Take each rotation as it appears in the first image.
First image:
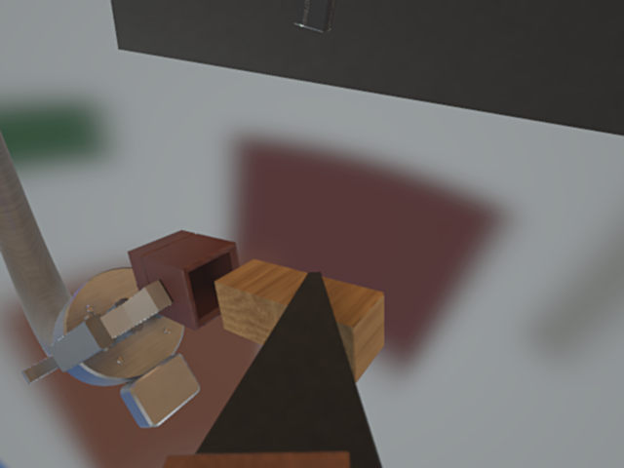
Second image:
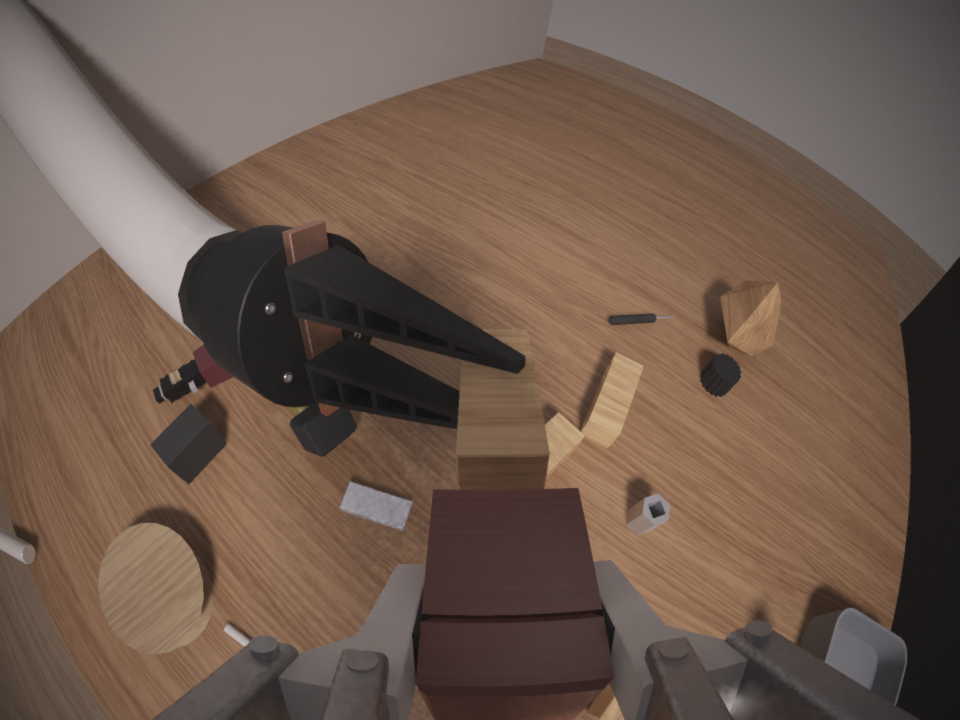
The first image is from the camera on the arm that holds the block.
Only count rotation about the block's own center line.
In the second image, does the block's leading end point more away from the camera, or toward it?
toward

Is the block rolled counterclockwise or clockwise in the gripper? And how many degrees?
0°
